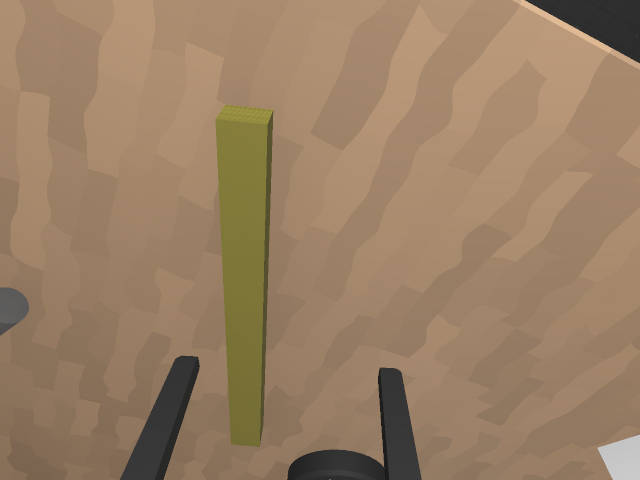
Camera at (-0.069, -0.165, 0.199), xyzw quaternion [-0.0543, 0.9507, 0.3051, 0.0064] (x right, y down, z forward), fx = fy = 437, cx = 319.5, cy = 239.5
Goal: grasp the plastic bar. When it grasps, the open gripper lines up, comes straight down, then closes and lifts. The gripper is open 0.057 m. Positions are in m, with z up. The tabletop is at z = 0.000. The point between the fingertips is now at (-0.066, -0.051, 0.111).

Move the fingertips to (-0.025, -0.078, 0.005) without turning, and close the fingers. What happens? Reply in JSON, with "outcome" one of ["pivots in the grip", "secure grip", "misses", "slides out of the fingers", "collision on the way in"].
{"outcome": "secure grip"}
